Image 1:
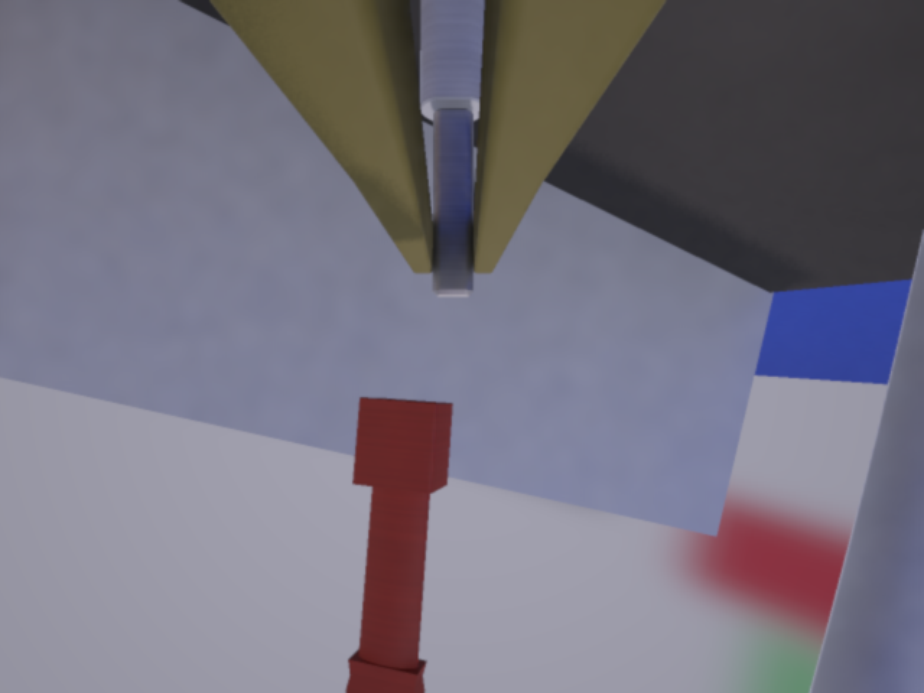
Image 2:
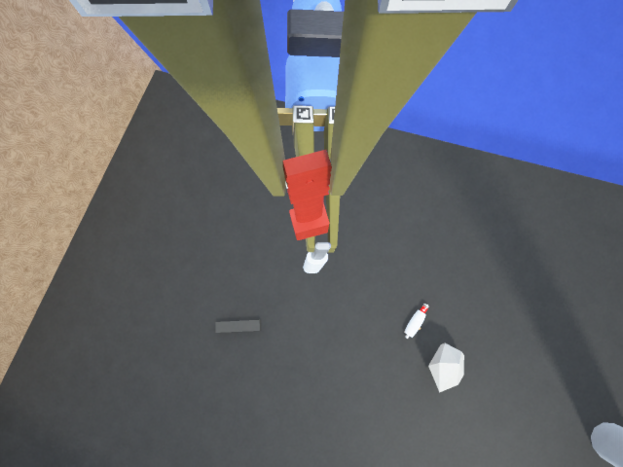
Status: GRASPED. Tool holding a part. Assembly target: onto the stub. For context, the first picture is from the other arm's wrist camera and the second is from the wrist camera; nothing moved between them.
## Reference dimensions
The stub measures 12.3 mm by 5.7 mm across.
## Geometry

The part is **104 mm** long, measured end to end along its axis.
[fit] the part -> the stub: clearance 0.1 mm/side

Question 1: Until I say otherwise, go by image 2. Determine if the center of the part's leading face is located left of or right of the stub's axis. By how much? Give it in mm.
Left, 12.5 mm
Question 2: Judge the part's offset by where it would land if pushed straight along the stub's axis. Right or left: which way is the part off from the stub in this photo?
It's off to the left.
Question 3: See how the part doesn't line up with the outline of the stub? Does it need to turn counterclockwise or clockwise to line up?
clockwise
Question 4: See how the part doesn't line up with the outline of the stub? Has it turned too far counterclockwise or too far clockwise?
counterclockwise
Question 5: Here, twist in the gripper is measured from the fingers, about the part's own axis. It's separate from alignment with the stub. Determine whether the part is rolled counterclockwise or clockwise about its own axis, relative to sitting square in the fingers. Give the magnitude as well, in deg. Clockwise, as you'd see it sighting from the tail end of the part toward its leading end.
Counterclockwise, 14.9°
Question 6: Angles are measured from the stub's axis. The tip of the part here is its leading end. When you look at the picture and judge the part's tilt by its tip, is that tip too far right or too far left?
The tip is too far right.
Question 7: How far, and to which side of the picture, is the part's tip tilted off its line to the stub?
3.9° to the right
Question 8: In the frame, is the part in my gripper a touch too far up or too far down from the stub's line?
up
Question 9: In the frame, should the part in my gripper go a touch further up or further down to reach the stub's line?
down
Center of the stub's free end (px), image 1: (453, 295)
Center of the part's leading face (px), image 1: (407, 400)
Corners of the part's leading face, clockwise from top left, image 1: (358, 397), (381, 397), (454, 403), (437, 402)
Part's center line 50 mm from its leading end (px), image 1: (393, 586)
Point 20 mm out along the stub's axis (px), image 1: (452, 362)
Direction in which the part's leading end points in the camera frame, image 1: [0.07, -0.99, 0.08]
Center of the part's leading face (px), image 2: (309, 226)
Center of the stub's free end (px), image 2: (323, 245)
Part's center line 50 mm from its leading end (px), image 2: (308, 204)
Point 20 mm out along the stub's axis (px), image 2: (326, 240)
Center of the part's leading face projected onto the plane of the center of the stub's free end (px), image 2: (307, 235)
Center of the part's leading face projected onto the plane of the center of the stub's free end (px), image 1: (408, 290)
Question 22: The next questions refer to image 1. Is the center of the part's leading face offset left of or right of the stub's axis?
Left
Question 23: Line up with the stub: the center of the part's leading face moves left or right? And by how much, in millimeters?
Right, 12.9 mm
